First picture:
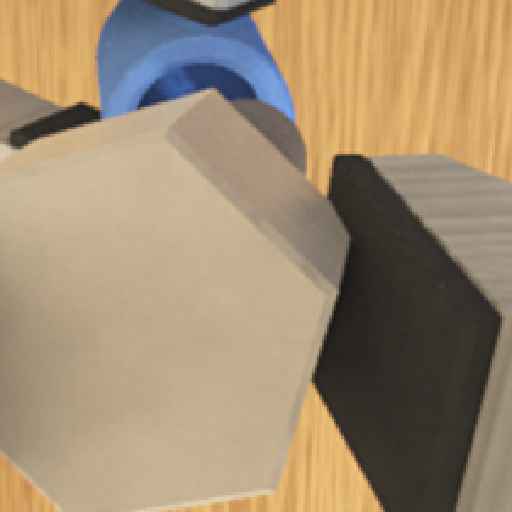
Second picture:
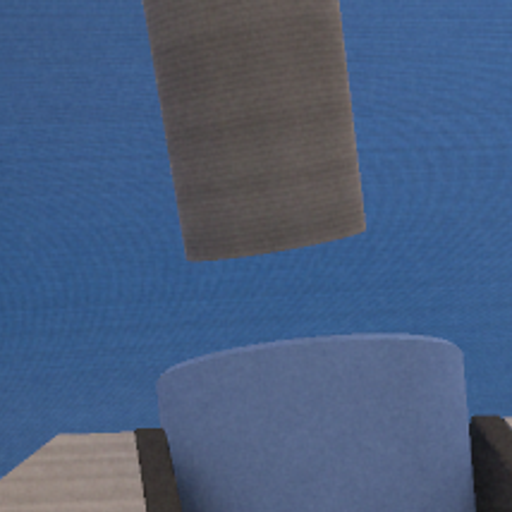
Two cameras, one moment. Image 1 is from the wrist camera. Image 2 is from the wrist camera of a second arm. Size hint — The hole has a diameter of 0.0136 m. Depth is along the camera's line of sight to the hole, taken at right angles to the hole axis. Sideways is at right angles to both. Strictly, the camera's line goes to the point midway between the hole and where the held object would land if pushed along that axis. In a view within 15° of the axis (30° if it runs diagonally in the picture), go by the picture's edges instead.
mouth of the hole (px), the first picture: (199, 130)
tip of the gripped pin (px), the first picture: (243, 162)
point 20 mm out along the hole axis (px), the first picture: (224, 213)
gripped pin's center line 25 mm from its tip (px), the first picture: (199, 224)
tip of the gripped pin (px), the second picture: (275, 244)
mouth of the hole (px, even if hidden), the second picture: (307, 365)
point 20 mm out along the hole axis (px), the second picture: (281, 56)
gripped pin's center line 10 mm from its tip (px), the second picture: (252, 85)
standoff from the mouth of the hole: 8.8 mm
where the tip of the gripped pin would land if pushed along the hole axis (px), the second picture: (286, 374)
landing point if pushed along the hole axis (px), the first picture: (231, 128)
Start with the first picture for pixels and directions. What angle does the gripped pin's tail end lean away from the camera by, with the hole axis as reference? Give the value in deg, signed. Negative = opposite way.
-16
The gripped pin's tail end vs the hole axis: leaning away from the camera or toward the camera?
toward
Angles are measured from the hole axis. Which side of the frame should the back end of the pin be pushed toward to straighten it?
Right
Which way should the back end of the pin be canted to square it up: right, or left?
It should be canted right.
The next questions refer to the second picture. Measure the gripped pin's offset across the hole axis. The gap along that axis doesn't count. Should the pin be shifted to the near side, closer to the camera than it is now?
Yes
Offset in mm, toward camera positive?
-2.9 mm
